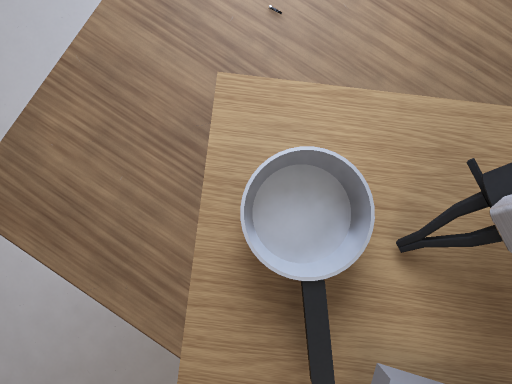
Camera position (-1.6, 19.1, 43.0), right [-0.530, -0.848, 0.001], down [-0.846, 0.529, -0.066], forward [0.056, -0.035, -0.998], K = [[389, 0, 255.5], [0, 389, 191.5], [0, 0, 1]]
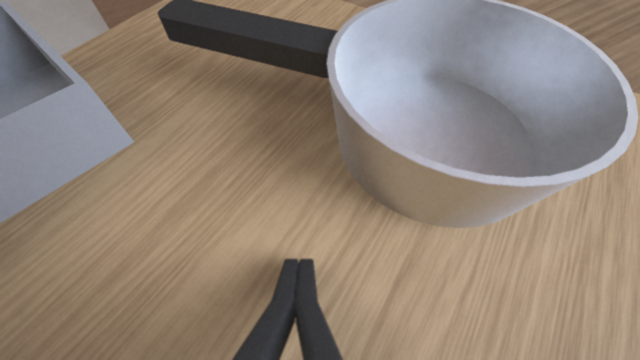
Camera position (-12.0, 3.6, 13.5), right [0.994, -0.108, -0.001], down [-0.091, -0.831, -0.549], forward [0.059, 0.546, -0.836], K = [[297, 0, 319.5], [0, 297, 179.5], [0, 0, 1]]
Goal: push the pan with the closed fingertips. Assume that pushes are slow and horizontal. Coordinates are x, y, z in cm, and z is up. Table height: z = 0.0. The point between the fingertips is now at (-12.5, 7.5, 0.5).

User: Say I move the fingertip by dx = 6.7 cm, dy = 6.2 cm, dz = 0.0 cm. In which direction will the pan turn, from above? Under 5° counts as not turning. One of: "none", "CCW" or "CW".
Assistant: none

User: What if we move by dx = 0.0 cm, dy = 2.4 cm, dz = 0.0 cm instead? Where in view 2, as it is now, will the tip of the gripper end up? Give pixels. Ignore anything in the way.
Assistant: (295, 221)

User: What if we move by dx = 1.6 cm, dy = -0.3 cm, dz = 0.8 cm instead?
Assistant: (336, 266)

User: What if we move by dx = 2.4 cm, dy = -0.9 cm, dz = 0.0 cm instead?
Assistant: (357, 286)
